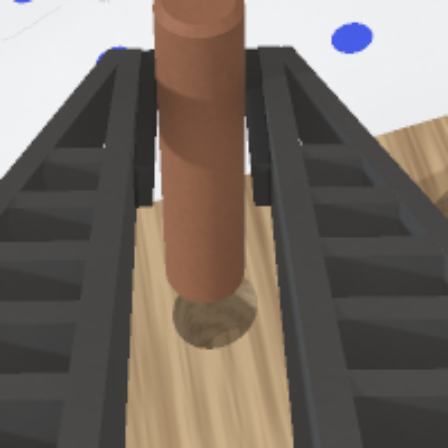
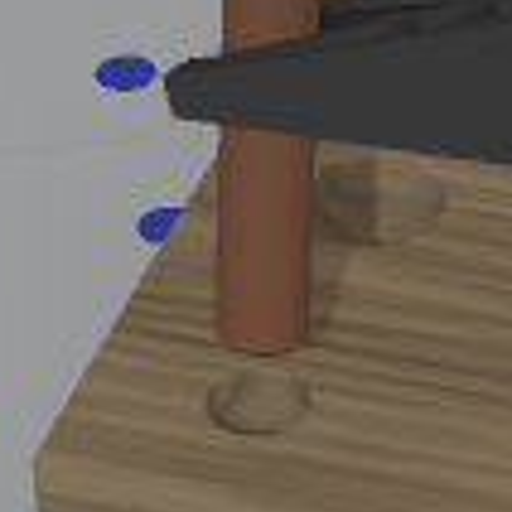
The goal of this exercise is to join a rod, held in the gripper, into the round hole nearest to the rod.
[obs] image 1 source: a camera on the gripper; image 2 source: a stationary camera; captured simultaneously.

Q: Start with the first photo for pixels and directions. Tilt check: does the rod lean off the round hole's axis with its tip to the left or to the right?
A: left

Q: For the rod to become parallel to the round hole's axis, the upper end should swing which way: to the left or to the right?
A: left

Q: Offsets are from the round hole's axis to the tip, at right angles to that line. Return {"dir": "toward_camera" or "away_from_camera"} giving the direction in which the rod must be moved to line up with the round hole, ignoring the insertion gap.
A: {"dir": "away_from_camera"}

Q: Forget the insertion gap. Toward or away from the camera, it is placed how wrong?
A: Too much toward the camera
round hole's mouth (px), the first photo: (215, 308)
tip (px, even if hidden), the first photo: (205, 273)
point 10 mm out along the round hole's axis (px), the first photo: (193, 255)
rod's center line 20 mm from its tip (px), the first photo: (202, 150)
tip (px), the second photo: (261, 340)
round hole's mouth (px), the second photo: (258, 403)
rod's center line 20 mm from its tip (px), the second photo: (267, 146)
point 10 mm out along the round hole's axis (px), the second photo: (251, 320)
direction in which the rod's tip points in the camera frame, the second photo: [-0.10, 0.85, 0.52]
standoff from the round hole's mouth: 7.3 mm
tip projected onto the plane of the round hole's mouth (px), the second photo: (266, 400)
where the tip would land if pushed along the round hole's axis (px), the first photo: (220, 311)

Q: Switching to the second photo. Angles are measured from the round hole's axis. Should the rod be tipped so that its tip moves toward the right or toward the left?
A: Its tip should move toward the right.

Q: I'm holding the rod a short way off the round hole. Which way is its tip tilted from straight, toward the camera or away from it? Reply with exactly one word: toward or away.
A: toward

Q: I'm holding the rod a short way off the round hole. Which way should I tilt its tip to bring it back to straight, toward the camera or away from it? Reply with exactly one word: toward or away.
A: away
